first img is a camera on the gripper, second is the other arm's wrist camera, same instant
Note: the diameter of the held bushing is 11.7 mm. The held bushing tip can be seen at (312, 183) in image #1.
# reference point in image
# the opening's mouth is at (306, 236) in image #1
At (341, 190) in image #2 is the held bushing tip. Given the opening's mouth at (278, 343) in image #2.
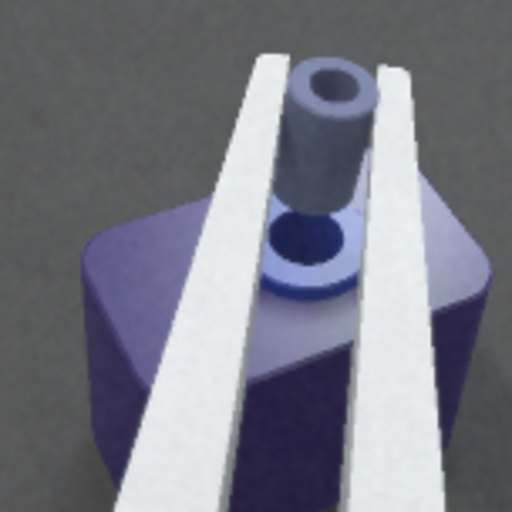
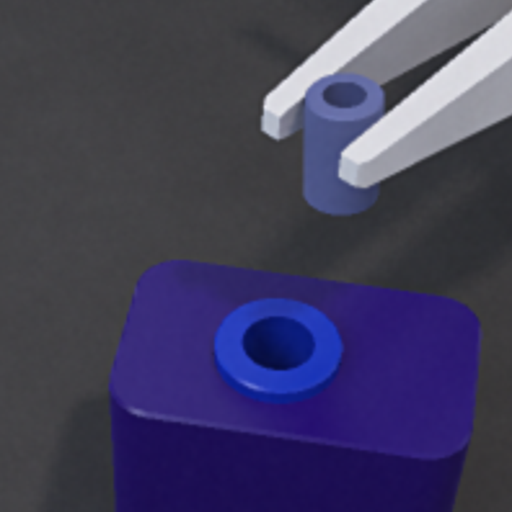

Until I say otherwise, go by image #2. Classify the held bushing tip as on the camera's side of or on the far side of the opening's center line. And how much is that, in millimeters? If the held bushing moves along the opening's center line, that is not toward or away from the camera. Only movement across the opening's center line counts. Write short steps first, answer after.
Image #2: leading end at (341, 190), opening at (278, 343)
Image #1: leading end at (312, 183), opening at (306, 236)
Let g be the gap along the axis, d the offset away from image #2's camera, and s the offset to the right in image #2
s ≈ 7.6 mm
In image #2 it looks 24.4 mm out along the axis: 0.67 g + 0.74 d - 0.02 s = 24.4
In image #1 it looks 7.2 mm out along the axis: 0.68 g - 0.6 d - 0.43 s = 7.2
Solving: g = 24.8 mm, d = 10.7 mm
=> 10.7 mm to the far side
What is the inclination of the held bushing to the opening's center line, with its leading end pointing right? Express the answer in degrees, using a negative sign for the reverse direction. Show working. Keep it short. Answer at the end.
Leading end at (341, 190)
10 mm back along its center line: (342, 138)
If it were straight, that would be at (346, 141)
The difference has a component of 4.1 px left
At about 6.65 px/mm, that's 4.1 / 6.65 = 0.6 mm
Its rear end leans asin(0.6 / 10) = 3° that way, so its leading end points right
=> 3
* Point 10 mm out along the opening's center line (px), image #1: (310, 191)
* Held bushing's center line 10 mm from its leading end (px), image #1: (324, 130)
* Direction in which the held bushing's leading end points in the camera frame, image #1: [-0.16, 0.71, 0.69]
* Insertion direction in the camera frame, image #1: [-0.08, 0.72, 0.69]
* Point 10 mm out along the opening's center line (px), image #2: (281, 301)
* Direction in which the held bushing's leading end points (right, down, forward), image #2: [0.03, 0.65, 0.76]
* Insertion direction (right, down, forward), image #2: [-0.02, 0.61, 0.79]
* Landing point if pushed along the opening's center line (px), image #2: (328, 300)
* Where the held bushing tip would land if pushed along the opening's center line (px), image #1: (299, 301)
